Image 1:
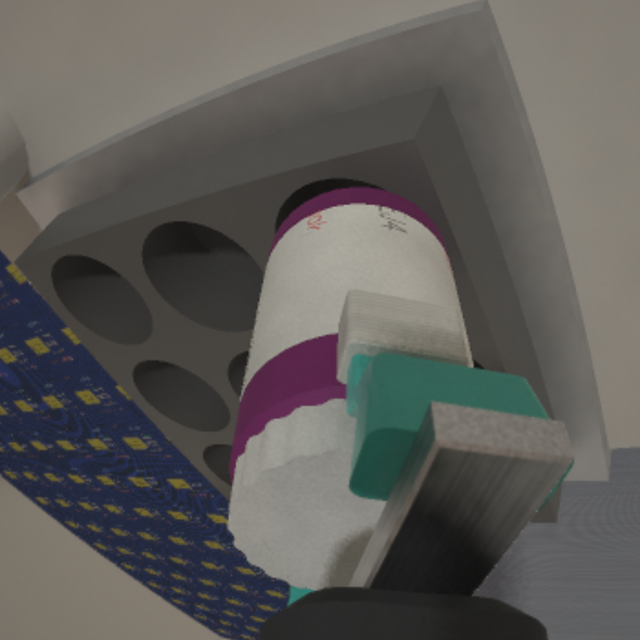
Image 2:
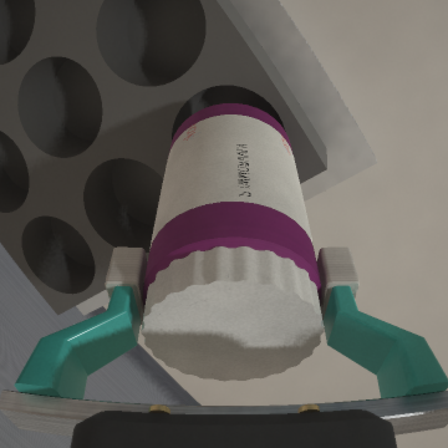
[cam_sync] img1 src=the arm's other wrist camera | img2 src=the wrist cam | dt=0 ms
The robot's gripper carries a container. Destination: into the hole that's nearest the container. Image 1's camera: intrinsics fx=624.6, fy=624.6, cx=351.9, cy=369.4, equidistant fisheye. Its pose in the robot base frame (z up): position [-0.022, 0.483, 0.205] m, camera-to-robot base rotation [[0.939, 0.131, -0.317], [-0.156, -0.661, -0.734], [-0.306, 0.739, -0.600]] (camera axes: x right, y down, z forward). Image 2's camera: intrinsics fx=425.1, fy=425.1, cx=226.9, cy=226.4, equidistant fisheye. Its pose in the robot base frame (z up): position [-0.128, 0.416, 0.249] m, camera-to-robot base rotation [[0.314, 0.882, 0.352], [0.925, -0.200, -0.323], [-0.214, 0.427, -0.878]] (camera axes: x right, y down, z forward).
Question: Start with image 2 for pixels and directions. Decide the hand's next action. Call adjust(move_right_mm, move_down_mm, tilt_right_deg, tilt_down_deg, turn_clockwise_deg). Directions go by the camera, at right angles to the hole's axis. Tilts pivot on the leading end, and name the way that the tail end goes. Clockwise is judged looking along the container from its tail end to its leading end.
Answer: adjust(-3.4, -3.4, -12, -16, 0)
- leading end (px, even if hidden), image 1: (358, 265)
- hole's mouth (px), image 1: (355, 252)
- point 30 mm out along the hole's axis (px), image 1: (324, 313)
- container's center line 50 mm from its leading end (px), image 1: (359, 370)
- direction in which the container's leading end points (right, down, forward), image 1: [0.00, -0.67, 0.75]
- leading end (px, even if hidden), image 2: (230, 156)
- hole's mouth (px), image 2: (227, 143)
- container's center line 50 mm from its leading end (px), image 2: (231, 227)
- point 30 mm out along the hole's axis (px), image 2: (212, 161)
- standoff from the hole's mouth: 0.91 cm
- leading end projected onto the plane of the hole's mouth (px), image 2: (234, 151)
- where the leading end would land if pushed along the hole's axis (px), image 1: (366, 248)
